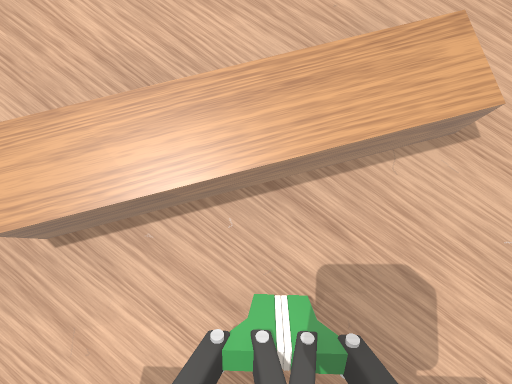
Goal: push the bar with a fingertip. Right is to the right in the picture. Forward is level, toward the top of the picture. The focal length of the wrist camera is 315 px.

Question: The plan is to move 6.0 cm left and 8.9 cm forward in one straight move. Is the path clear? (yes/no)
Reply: no

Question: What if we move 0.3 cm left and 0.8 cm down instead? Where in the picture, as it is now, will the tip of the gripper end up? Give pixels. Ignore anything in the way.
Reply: (272, 300)
